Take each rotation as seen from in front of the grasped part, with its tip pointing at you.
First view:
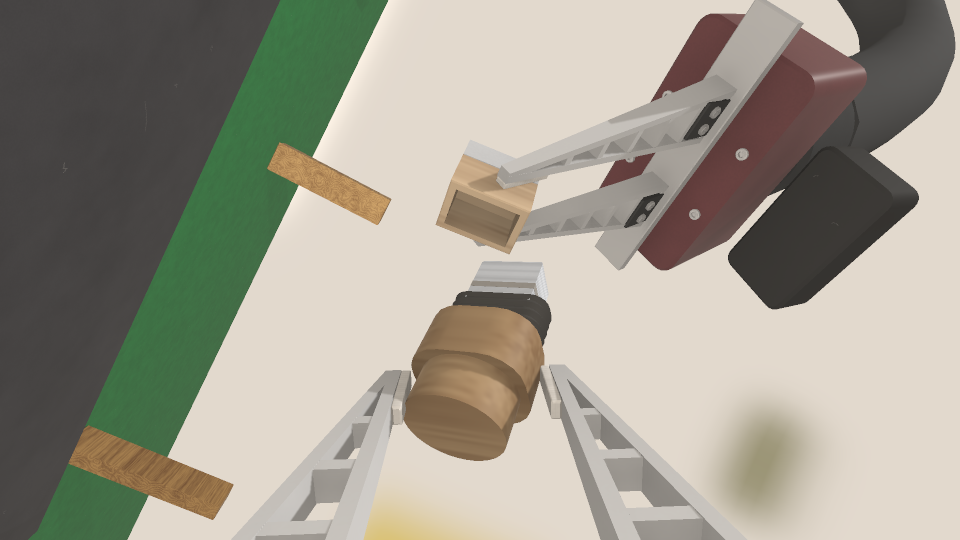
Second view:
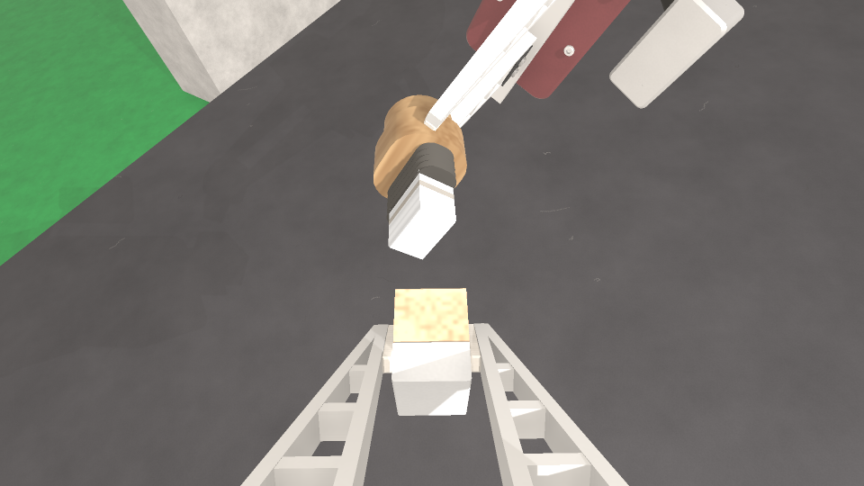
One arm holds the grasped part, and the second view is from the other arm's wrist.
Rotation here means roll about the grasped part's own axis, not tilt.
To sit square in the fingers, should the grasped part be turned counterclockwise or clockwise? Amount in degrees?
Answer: Counterclockwise, 13°
